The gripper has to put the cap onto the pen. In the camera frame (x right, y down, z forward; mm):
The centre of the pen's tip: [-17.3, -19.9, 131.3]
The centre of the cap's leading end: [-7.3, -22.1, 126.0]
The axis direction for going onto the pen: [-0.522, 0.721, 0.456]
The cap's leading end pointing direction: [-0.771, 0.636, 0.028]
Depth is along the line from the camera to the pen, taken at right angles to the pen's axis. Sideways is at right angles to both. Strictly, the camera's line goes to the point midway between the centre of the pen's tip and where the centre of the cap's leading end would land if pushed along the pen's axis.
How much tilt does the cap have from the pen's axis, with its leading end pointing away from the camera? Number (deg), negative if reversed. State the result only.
-23
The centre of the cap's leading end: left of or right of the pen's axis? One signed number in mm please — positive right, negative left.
6.5
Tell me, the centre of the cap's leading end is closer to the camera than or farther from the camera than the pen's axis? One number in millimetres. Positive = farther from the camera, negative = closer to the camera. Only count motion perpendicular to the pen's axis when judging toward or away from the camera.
-2.4
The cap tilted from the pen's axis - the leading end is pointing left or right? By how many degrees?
19 degrees left
